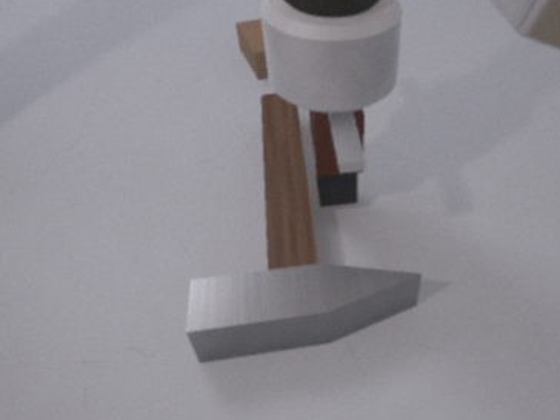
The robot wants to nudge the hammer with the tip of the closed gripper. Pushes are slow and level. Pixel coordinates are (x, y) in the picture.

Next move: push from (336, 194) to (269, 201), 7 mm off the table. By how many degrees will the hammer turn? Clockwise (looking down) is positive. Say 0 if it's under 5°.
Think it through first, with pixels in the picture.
In the picture, it goes mostly left.
The center of mass is at (288, 293). Projected to the push's height, it's at (290, 301).
The push's line passes above the center of mass.
Pushing left, above the center of mass, turns it counterclockwise.
Answer: -25
